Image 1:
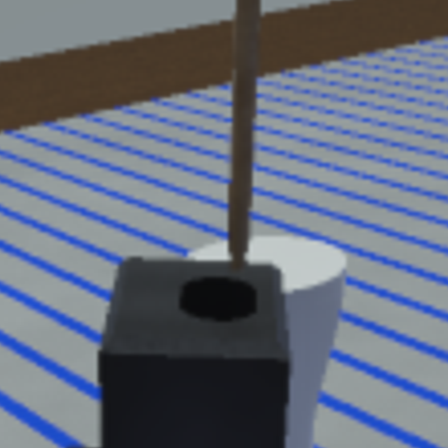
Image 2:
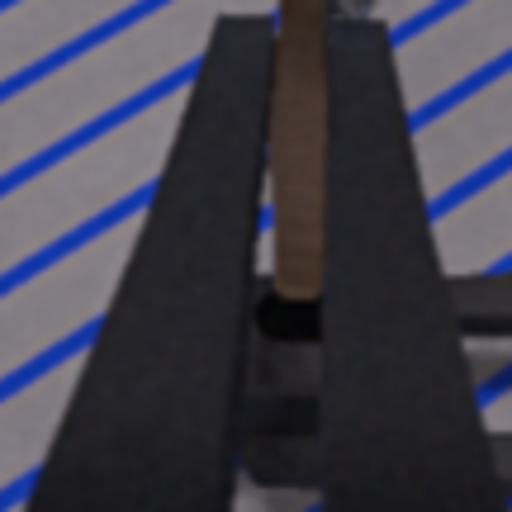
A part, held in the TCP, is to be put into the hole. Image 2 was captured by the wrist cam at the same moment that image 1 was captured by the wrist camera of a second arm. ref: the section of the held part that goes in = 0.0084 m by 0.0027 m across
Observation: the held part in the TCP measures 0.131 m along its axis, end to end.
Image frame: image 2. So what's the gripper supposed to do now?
It's lined up and straight, so push it straight in.
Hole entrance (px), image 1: (218, 298)
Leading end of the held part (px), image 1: (237, 264)
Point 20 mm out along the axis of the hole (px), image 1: (224, 132)
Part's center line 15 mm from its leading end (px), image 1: (242, 138)
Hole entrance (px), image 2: (298, 316)
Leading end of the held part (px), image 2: (299, 294)
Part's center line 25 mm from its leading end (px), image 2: (299, 233)
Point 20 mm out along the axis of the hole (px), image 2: (299, 270)
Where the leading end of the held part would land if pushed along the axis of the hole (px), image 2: (299, 304)
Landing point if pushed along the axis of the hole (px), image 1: (235, 298)
